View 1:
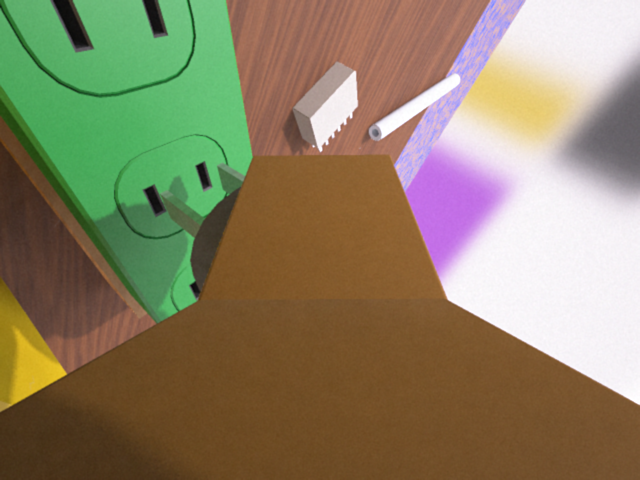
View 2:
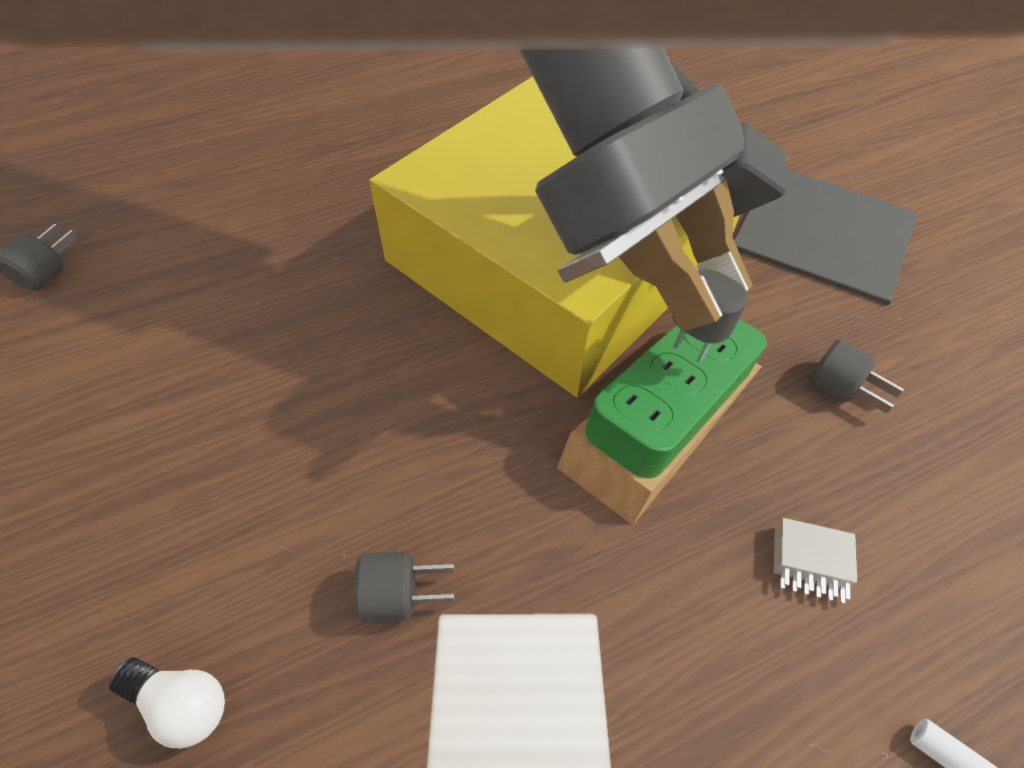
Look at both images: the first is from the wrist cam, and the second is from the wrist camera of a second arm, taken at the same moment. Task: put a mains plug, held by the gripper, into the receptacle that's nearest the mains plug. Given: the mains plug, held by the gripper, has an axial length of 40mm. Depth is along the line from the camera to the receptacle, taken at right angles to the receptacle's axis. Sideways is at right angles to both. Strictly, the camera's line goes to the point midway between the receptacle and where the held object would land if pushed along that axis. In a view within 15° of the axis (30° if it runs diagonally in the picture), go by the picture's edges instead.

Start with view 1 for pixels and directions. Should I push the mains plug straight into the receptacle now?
No. Tilt the mains plug's rear end 2.1° closer to the camera, pivoting on its leading end. Shift the mains plug 2 mm down in the image and 4 mm farther from the camera. Then push it straight in.
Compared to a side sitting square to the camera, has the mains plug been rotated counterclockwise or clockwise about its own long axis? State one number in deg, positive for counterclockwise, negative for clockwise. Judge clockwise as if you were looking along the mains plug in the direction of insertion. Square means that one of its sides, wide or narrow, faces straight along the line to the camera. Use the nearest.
-30.4
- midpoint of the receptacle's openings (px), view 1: (180,188)
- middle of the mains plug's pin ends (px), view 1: (196,189)
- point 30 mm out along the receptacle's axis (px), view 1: (269,248)
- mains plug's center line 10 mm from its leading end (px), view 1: (227,210)
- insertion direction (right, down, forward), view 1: [-0.76, -0.45, 0.46]
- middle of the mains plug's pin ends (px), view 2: (688,352)
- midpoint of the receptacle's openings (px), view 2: (678,372)
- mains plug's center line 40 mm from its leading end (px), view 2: (717,287)
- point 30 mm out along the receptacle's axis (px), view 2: (700,325)
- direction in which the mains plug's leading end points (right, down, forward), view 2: [-0.11, 0.66, 0.74]
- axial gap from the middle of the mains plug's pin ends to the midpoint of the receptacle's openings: 10 mm
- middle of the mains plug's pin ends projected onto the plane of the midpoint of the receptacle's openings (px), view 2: (682,366)
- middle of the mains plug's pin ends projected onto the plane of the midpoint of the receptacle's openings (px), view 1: (170,172)
